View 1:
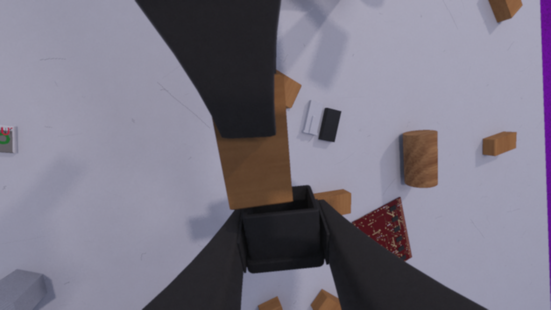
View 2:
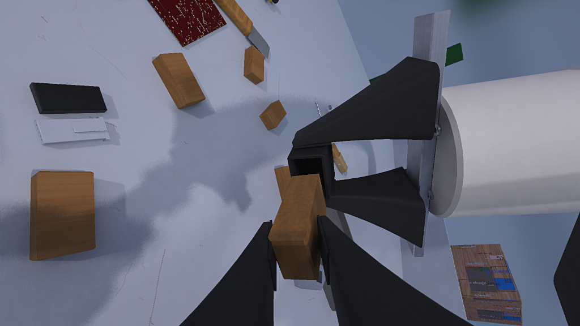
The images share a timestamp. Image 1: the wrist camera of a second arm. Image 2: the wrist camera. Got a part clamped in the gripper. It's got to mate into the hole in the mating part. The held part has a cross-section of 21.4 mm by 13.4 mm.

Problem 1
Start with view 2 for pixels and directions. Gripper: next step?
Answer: Roll the part 4° clockwise, as seen from its tail end. Move the part 2 mm left and 6 mm closer to the camera. Then push it straight in.
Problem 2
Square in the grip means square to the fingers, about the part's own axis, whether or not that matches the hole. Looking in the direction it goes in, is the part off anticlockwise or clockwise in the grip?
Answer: anticlockwise
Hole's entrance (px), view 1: (279, 199)
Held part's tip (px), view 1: (261, 196)
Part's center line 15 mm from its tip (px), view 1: (256, 159)
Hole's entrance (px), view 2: (308, 179)
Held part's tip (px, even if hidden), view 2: (309, 192)
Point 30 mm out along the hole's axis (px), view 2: (297, 220)
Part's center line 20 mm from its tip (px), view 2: (303, 219)
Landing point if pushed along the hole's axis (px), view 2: (310, 190)
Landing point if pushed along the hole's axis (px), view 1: (261, 200)
